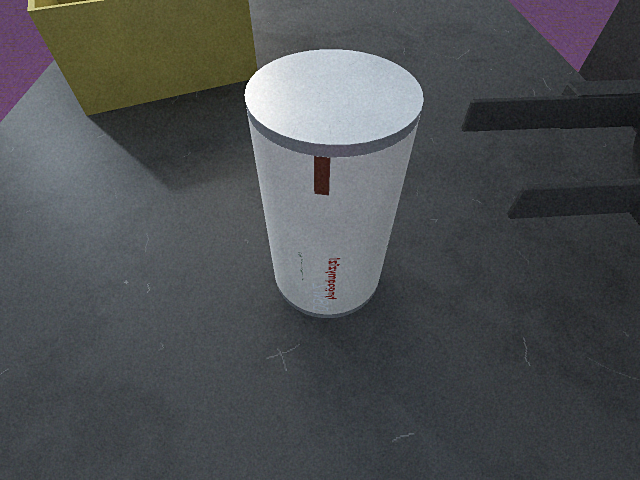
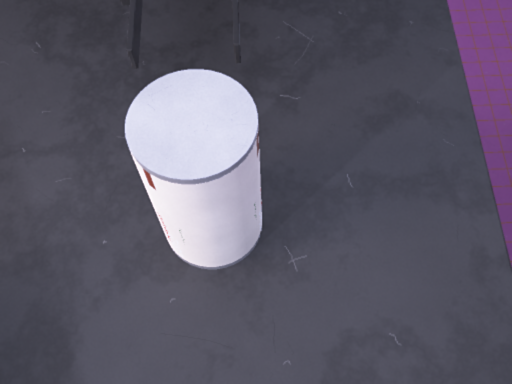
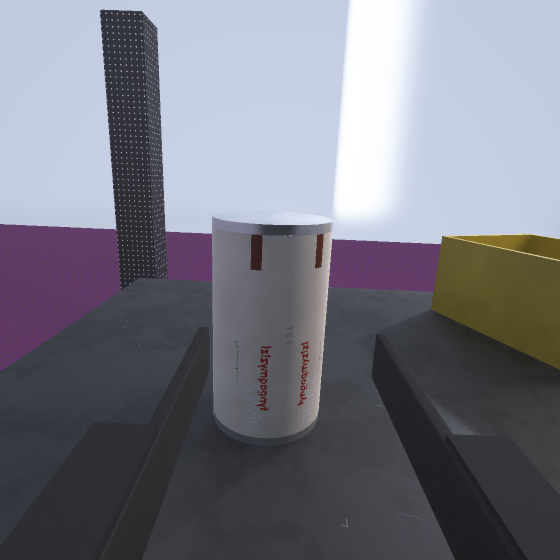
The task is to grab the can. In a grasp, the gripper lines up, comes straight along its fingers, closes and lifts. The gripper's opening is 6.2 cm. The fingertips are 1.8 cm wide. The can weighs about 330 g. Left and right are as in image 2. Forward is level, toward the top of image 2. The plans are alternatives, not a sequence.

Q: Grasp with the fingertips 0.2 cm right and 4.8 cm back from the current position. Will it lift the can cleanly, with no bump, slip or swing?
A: No

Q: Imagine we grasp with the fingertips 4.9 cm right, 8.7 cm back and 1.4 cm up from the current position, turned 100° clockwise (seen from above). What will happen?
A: The fingers miss it, and close on air.

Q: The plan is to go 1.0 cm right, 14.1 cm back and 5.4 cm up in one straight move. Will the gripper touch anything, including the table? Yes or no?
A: Yes

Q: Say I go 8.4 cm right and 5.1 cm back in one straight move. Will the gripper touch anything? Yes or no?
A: No

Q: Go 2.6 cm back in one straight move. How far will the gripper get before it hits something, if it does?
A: All the way
